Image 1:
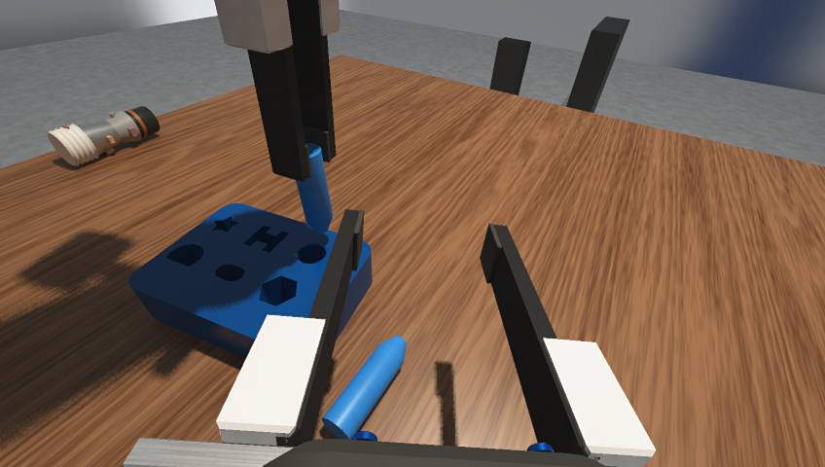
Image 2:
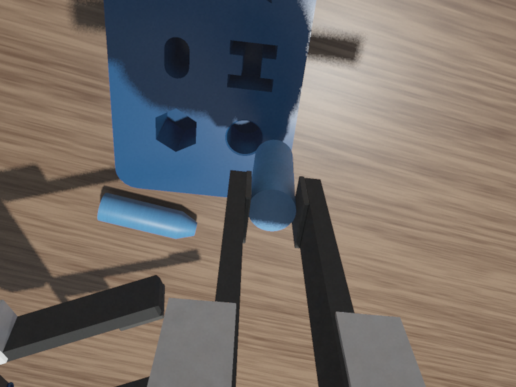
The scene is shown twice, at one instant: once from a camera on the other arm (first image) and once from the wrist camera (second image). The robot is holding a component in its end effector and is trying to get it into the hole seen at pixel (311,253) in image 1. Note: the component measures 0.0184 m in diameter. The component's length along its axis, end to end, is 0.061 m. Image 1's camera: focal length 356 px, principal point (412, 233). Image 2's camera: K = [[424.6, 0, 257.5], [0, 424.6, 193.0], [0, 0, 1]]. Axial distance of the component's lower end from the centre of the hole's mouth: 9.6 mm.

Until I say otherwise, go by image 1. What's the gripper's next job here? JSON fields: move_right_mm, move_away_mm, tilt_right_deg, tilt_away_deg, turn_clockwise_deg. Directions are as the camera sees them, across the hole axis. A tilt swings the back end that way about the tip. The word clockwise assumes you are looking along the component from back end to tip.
{"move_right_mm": -9.6, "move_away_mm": -12.1, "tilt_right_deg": 2, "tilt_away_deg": 0, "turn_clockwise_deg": 0}
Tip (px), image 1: (322, 229)
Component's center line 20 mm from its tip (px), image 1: (317, 206)
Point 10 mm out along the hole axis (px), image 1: (309, 242)
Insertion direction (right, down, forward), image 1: [-0.05, 0.75, 0.66]
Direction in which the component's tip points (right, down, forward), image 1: [-0.01, 0.74, 0.67]
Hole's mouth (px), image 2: (244, 138)
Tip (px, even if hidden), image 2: (274, 148)
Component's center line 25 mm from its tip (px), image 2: (273, 170)
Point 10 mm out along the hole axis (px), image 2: (243, 146)
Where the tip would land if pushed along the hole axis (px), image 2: (273, 141)
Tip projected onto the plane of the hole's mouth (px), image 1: (323, 239)

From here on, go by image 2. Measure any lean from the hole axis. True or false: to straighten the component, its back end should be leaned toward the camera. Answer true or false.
false

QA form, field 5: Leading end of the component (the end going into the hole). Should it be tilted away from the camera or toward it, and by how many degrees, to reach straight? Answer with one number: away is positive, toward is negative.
-2°
